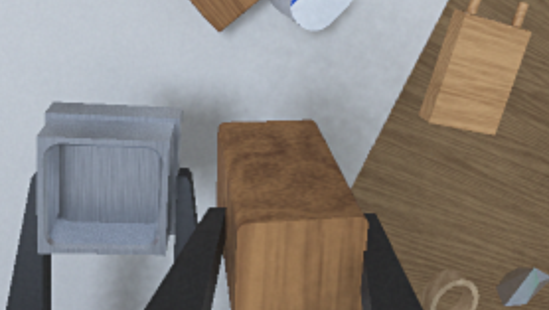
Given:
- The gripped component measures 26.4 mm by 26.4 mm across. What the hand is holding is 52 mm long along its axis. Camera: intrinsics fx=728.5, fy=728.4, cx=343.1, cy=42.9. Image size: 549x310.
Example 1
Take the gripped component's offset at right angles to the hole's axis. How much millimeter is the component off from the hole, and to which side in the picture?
41.8 mm to the right
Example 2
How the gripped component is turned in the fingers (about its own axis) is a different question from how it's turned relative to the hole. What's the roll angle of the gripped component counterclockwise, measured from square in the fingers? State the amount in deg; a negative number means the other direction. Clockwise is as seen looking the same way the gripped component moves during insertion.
0
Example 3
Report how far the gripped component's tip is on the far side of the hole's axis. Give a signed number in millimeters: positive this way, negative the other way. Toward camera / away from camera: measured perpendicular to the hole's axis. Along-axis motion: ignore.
-22.6
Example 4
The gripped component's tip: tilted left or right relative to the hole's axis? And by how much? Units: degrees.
6 degrees left
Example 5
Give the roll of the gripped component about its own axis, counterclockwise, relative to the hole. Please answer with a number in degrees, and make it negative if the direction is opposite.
+2
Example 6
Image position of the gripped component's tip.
(266, 166)
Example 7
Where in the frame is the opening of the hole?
(102, 197)
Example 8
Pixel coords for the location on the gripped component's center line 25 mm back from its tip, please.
(280, 212)
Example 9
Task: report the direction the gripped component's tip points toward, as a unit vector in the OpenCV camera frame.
[-0.23, -0.28, 0.93]
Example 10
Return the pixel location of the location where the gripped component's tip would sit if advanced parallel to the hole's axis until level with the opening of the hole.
(265, 149)
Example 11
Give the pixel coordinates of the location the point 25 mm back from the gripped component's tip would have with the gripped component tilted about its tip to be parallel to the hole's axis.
(269, 211)
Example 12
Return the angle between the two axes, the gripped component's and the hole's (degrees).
6
